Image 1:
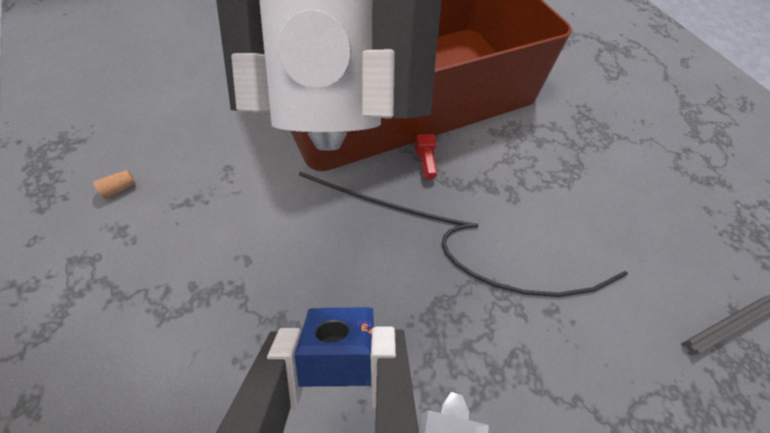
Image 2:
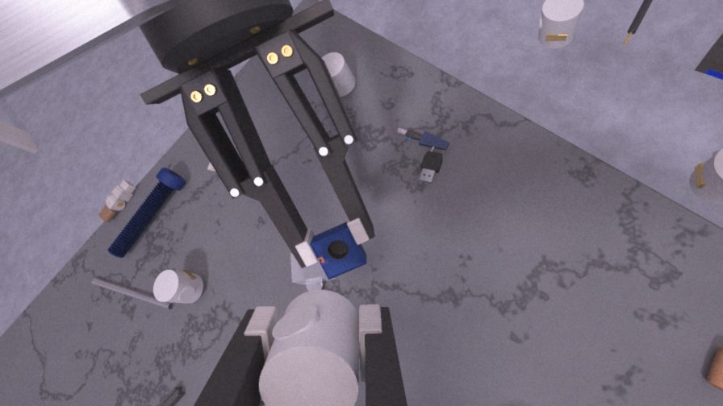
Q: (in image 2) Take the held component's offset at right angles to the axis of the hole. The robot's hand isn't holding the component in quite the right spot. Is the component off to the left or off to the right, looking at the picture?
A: It's off to the left.

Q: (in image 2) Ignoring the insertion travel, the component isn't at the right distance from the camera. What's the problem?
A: It's too far from the camera.

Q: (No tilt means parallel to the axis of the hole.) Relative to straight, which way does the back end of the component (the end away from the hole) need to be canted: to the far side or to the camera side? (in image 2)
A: Camera side

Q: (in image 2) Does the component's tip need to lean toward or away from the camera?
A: It needs to lean away from the camera.

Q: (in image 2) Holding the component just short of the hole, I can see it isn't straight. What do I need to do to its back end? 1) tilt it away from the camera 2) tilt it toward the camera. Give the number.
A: 2
